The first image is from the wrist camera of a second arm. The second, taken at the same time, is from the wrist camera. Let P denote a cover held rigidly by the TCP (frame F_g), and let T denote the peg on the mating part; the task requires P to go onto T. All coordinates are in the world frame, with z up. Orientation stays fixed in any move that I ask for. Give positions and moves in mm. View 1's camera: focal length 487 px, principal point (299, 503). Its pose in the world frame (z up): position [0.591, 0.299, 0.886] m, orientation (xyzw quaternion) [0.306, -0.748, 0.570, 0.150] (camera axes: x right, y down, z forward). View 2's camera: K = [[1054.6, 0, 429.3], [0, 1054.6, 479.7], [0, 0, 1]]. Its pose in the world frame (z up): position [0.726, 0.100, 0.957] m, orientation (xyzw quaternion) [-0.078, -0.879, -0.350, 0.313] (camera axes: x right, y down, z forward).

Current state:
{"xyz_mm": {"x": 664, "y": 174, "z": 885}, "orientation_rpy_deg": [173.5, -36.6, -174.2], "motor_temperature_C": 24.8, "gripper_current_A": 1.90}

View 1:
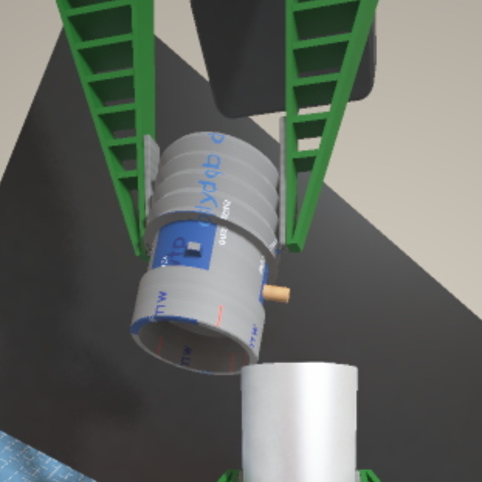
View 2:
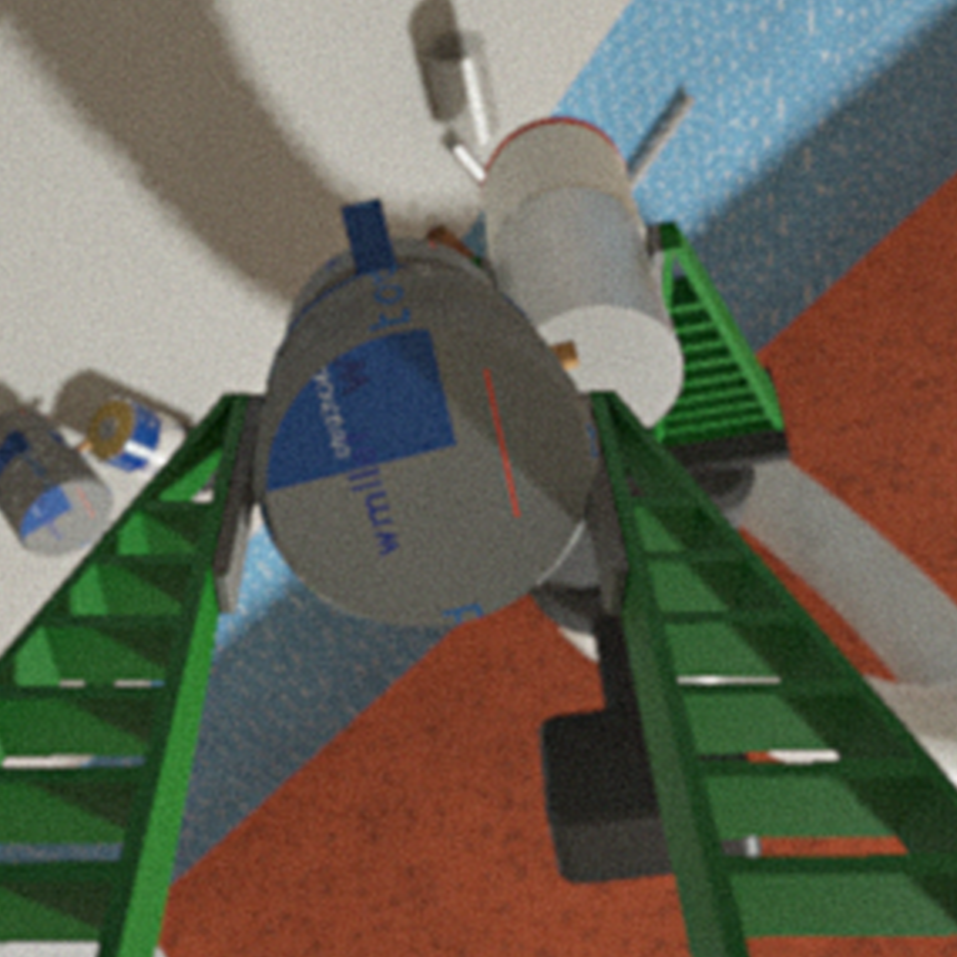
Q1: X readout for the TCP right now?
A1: 664 mm

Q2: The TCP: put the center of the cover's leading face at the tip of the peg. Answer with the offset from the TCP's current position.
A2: {"x": -28, "y": 7, "z": 13}
